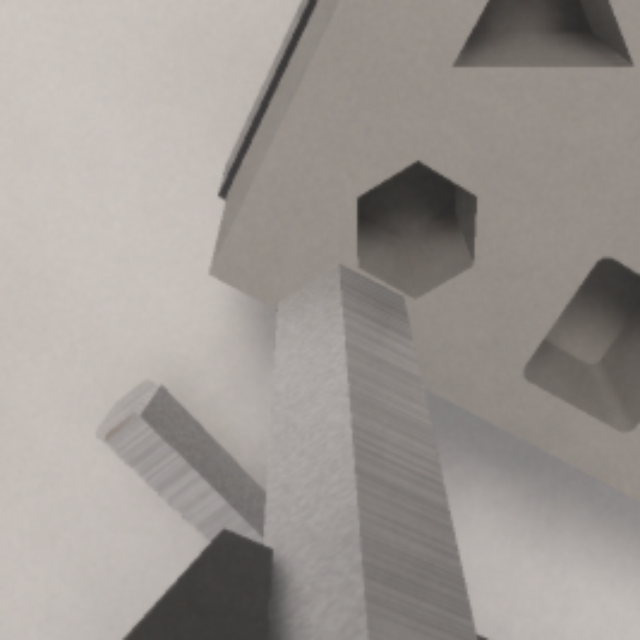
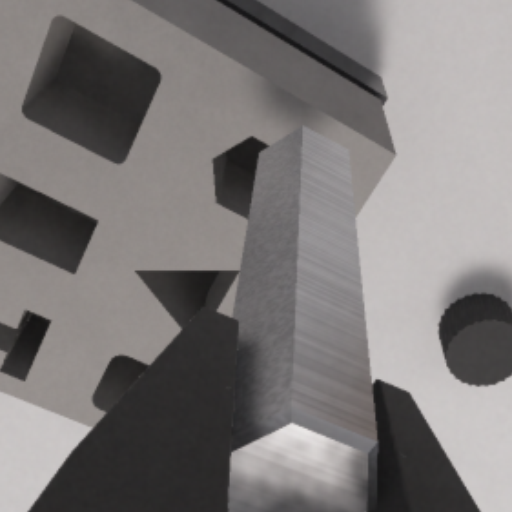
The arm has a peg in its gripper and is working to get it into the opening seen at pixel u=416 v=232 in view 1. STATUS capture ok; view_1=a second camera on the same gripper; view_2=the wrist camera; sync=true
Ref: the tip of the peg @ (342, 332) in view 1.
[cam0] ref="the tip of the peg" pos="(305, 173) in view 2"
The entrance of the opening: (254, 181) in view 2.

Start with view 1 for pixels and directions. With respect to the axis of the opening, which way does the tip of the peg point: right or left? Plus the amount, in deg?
1° left
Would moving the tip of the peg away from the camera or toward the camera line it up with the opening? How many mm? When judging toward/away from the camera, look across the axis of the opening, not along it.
7.4 mm toward
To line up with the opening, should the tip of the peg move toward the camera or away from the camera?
Toward
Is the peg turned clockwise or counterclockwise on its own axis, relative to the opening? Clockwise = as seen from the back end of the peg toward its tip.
Counterclockwise
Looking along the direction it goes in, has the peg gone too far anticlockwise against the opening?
Yes
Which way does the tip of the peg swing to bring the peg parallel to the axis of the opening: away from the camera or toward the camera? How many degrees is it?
1° toward
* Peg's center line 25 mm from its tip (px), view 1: (347, 399)
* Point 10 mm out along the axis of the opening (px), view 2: (251, 196)
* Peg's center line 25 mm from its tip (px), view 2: (303, 223)
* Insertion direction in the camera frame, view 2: [-0.02, -0.58, 0.81]
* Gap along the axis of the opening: 19.3 mm
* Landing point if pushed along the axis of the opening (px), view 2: (305, 144)
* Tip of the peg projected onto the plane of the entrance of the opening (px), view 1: (340, 287)
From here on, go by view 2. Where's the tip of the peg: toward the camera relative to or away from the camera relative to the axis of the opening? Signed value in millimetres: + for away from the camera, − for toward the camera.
-10.5
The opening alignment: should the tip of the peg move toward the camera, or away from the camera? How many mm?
10.5 mm away
